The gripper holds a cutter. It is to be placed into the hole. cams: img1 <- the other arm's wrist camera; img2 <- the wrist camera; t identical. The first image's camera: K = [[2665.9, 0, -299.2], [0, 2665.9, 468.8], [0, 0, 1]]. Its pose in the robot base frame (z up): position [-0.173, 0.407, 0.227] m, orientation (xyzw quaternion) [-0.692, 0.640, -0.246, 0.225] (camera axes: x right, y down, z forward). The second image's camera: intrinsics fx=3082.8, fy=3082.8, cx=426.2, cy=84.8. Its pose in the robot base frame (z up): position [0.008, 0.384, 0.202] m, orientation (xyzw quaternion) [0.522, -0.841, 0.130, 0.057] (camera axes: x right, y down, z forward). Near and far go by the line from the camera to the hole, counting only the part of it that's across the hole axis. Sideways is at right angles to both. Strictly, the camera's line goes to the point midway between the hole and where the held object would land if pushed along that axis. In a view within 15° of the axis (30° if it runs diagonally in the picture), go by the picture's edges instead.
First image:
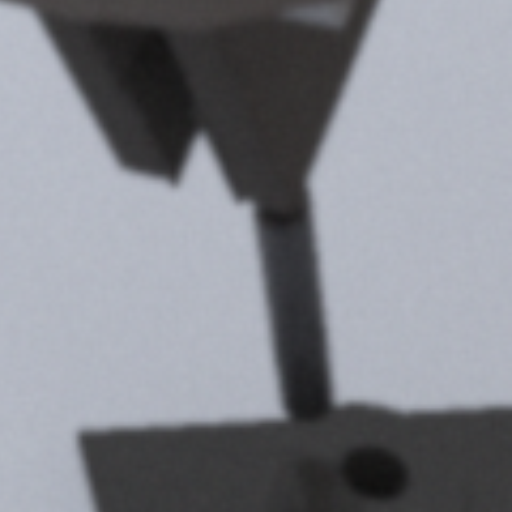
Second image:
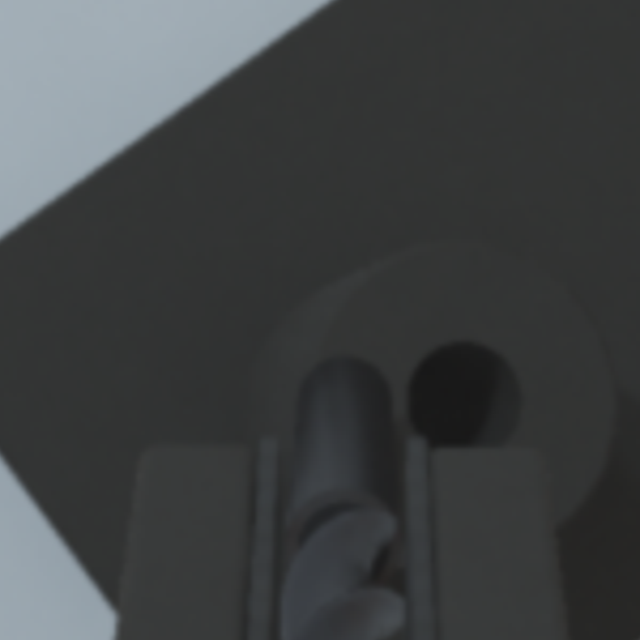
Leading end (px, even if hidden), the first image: (308, 402)
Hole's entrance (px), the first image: (375, 473)
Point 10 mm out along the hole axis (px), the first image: (400, 408)
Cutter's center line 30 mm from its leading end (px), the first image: (284, 226)
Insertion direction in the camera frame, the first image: [-0.05, 0.63, 0.78]
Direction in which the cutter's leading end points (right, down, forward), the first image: [0.26, 0.50, 0.82]
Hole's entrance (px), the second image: (464, 400)
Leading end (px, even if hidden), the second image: (344, 400)
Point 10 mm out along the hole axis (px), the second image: (507, 390)
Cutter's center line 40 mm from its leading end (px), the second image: (343, 585)
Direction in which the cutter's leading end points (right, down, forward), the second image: [-0.03, -0.10, 0.99]
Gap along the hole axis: 5.8 mm
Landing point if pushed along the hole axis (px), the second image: (324, 406)
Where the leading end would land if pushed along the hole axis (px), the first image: (294, 439)

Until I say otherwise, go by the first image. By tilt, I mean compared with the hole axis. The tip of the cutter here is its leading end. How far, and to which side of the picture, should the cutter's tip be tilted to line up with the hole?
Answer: 13° to the left

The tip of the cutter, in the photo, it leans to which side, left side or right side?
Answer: right

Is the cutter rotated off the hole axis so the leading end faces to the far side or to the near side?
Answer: Far side

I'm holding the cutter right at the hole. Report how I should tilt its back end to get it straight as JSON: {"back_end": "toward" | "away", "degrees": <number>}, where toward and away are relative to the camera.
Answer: {"back_end": "away", "degrees": 14}

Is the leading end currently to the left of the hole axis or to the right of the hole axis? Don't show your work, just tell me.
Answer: Left
